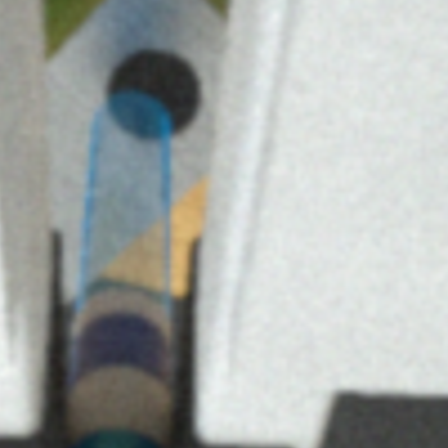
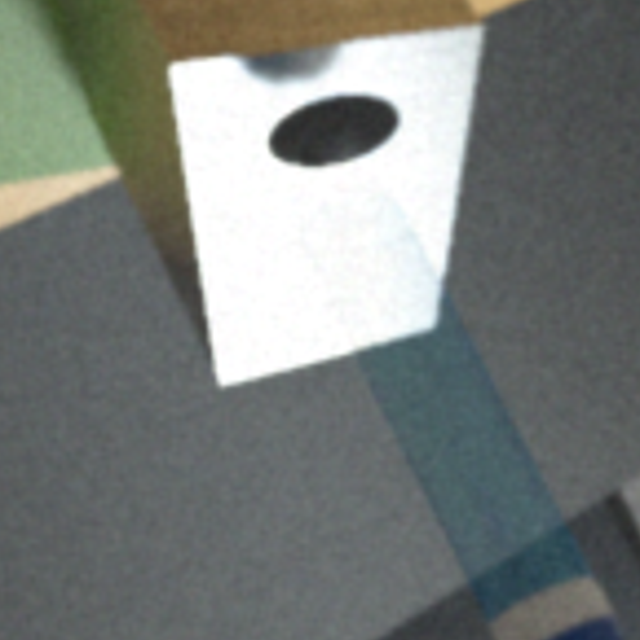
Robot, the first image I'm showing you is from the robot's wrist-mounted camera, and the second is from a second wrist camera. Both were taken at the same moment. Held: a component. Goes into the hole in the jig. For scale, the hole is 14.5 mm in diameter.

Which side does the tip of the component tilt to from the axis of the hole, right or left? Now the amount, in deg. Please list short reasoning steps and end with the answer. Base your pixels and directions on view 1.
Tip at (131, 126)
50 mm back along its center line: (122, 335)
If it were straight, that would be at (122, 335)
The difference has a component of 0.0 px left
At about 8.51 px/mm, that's 0.0 / 8.51 = 0.0 mm
Its back end leans asin(0.0 / 50) = 0° that way
Final answer: 0°
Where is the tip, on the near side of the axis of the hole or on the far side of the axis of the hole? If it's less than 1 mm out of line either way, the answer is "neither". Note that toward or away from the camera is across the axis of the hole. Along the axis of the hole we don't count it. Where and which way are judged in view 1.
neither
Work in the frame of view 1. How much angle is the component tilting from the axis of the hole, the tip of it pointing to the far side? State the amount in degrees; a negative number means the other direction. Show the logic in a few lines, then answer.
If it were straight, the component would be seen about 28° from end-on
It's seen about 28° from end-on
Its back end leans 28 - 28 = 0°
Final answer: 0
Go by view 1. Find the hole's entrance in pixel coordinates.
(153, 96)
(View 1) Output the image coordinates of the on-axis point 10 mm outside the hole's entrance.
(153, 129)
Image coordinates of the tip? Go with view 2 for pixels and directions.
(348, 218)
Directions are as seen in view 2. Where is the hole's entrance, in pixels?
(335, 132)
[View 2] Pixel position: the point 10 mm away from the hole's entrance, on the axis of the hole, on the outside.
(374, 208)
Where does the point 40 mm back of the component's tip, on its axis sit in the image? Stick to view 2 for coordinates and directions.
(508, 532)
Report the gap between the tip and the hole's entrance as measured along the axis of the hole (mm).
9.4 mm
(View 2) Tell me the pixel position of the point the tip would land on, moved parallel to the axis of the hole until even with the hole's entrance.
(311, 147)
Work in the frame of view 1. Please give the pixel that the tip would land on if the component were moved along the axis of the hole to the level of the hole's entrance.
(132, 95)
